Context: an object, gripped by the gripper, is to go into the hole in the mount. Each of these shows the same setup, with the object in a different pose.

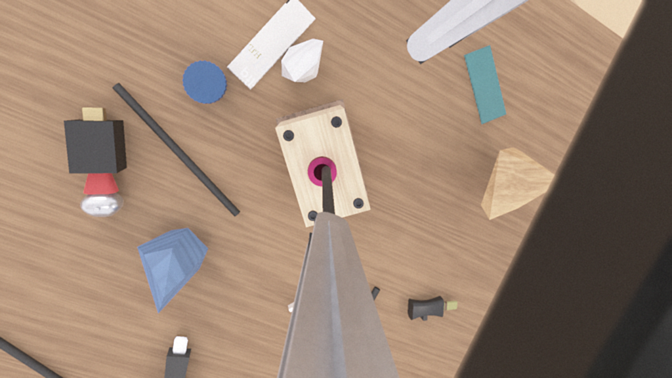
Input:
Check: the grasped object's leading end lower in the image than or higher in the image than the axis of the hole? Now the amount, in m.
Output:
Higher, 0.0012 m
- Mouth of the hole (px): (322, 172)

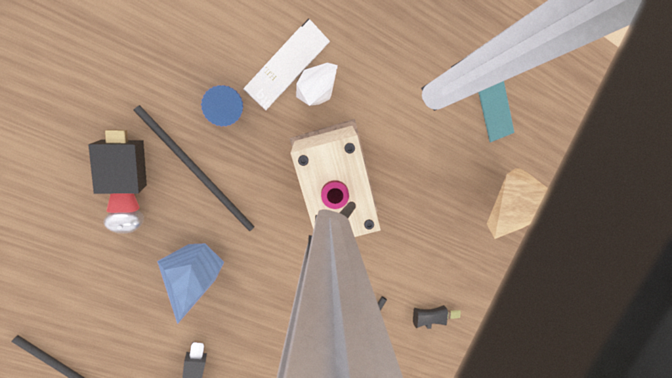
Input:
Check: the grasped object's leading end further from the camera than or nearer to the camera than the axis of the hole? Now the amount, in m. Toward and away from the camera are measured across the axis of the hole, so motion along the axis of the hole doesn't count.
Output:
Further, 0.0039 m
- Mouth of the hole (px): (335, 195)

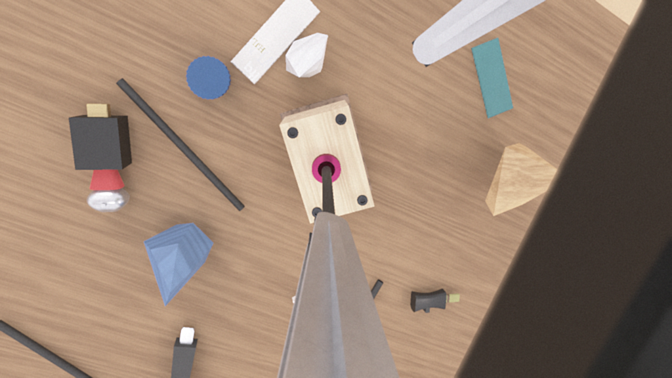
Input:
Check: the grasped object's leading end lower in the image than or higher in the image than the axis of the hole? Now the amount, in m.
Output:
0.0000 m
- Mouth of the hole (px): (326, 169)

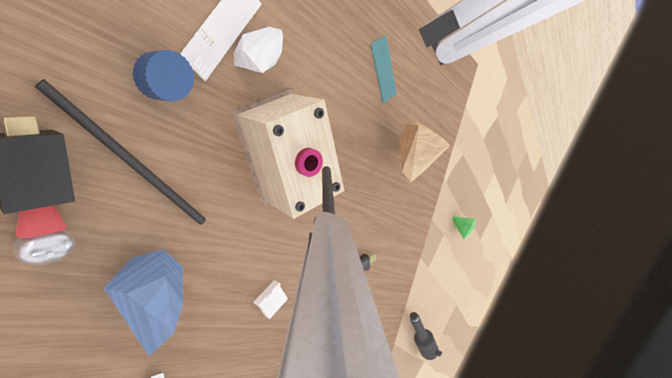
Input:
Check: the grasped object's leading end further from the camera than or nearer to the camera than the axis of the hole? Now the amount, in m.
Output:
Further, 0.0022 m
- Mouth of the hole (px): (311, 163)

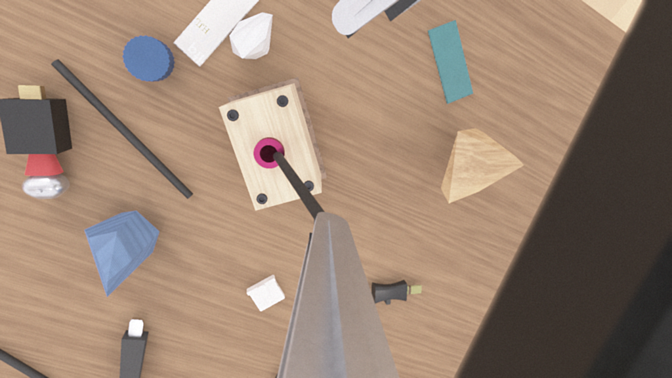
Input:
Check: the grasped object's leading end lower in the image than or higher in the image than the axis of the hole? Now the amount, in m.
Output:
Lower, 0.0010 m
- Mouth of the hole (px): (268, 153)

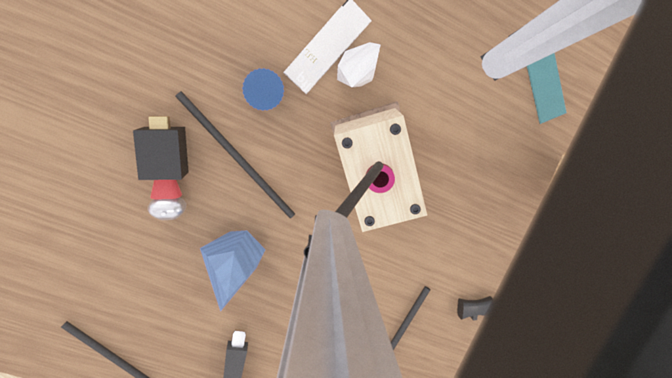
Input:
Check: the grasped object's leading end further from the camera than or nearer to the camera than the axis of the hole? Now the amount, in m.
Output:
Nearer, 0.0086 m
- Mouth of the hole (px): (380, 179)

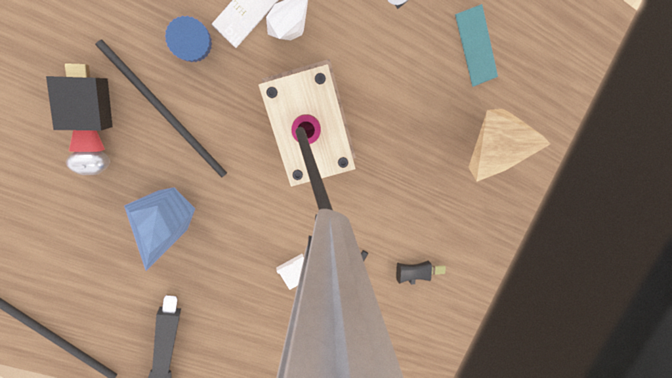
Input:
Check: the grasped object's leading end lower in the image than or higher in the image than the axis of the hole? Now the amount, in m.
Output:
Higher, 0.0009 m
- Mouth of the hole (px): (306, 130)

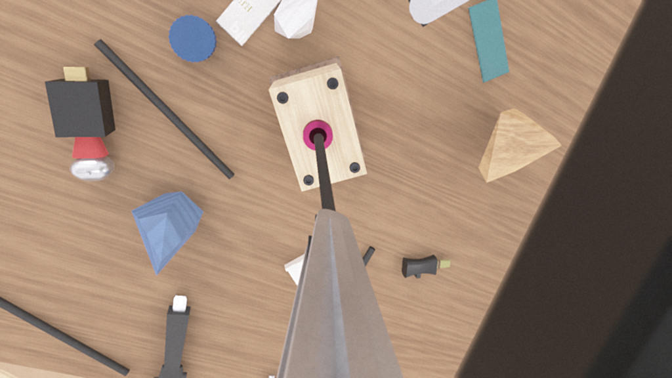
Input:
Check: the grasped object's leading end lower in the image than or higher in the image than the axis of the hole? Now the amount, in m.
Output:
Lower, 0.0001 m
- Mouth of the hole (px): (317, 136)
